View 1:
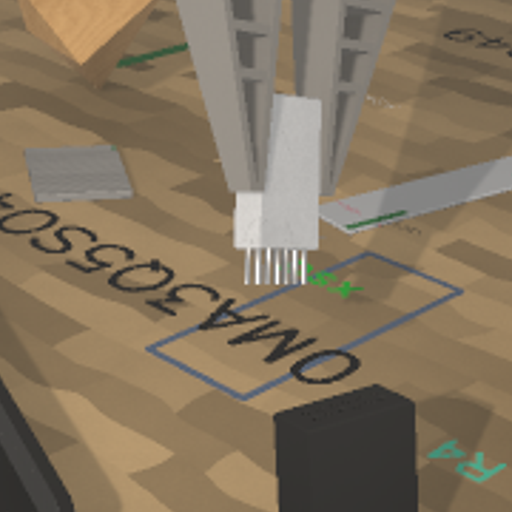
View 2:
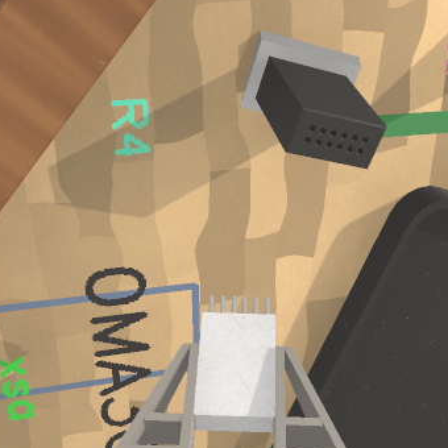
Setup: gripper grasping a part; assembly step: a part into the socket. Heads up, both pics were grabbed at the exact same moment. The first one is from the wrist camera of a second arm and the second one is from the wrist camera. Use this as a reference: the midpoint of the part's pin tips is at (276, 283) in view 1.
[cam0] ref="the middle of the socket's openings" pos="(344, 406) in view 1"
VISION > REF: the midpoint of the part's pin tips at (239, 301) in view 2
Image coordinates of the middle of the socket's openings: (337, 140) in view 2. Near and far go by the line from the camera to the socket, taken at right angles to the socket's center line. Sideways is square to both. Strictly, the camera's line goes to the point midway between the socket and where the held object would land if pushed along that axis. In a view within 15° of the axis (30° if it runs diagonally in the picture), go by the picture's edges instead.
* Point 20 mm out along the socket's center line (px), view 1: (339, 284)
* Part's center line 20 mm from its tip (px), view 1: (278, 173)
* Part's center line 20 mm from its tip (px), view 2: (236, 369)
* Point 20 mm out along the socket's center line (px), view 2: (370, 188)
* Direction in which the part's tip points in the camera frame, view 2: [0.03, -0.79, 0.61]
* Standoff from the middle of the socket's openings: 0.8 cm
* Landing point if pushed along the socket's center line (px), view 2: (231, 279)
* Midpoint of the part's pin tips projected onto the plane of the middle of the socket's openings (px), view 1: (278, 328)
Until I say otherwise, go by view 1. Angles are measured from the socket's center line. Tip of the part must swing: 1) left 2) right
2
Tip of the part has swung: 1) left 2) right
1
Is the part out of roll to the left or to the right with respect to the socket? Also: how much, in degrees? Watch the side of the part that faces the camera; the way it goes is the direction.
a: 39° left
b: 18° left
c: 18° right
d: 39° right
c
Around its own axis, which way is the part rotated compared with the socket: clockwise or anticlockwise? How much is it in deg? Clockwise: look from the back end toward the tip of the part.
18° anticlockwise
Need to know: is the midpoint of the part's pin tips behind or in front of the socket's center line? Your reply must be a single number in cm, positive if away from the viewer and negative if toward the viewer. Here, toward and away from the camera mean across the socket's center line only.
3.9
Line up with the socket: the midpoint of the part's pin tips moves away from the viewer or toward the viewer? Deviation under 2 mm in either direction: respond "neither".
Toward
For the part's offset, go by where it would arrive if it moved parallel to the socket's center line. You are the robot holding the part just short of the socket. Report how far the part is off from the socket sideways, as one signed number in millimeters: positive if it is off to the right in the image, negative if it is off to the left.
-11 mm
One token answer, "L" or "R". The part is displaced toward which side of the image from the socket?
L
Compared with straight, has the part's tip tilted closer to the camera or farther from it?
Closer to the camera.
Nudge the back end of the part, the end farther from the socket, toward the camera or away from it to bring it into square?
Toward the camera
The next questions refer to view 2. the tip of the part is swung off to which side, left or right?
right
